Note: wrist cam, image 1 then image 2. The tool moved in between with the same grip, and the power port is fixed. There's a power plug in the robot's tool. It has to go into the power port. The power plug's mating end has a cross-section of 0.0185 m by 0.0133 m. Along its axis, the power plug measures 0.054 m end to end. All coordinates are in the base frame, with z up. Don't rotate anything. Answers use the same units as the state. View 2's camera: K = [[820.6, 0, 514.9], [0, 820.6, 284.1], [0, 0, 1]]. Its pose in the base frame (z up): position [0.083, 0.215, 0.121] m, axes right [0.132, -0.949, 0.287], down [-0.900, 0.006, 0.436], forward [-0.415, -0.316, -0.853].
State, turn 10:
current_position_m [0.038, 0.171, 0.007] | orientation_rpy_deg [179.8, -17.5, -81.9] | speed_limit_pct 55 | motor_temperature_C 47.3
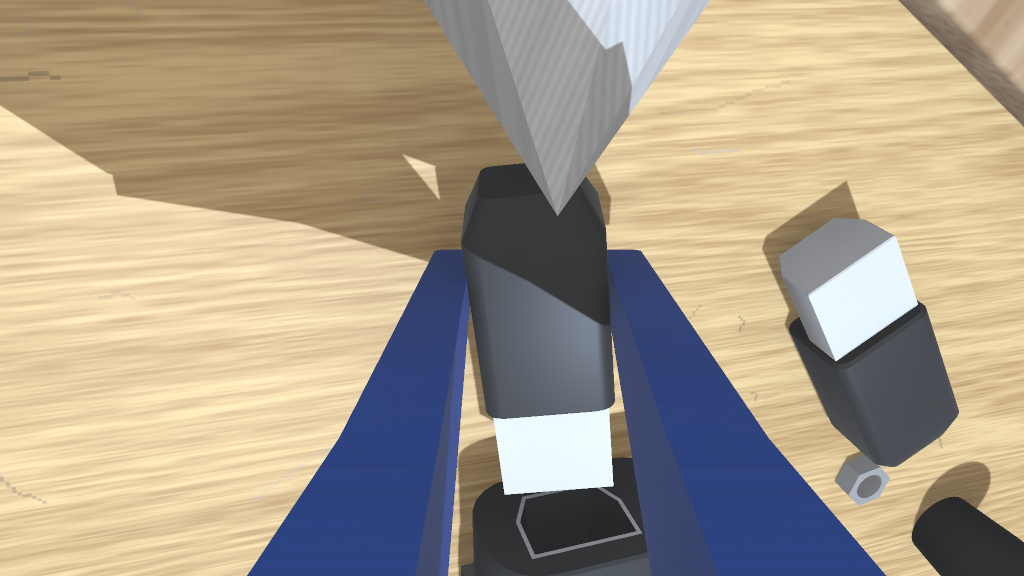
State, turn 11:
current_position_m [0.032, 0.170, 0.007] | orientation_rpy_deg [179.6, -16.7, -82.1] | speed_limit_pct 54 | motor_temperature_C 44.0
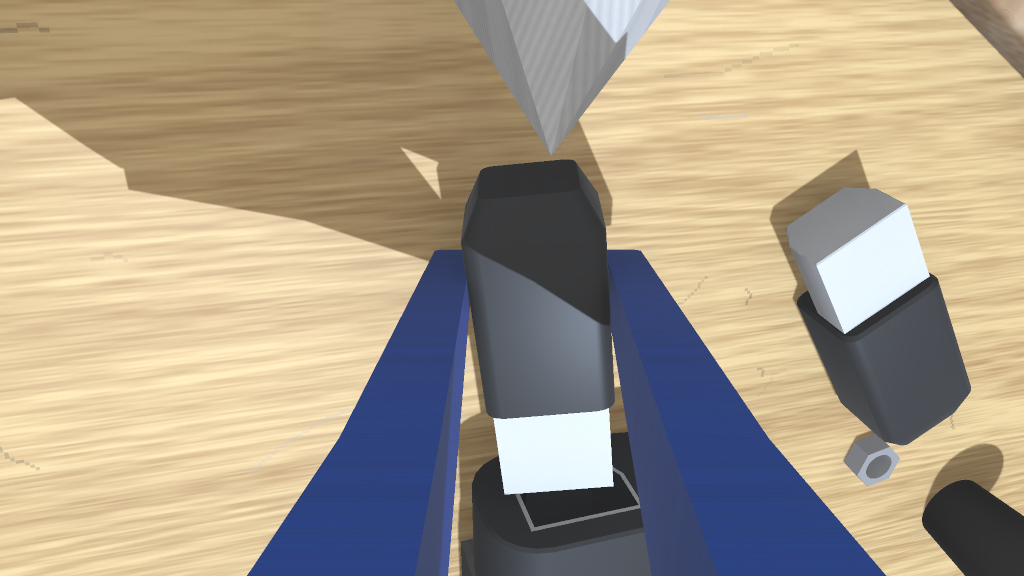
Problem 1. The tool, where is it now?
[0.032, 0.170, 0.007]
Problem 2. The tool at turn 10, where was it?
[0.038, 0.171, 0.007]
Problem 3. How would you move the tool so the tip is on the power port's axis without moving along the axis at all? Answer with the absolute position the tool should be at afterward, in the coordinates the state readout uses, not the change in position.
[0.032, 0.168, 0.010]
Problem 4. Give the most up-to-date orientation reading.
[179.6, -16.7, -82.1]
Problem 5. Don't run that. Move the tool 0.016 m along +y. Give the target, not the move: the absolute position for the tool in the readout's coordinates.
[0.032, 0.186, 0.007]
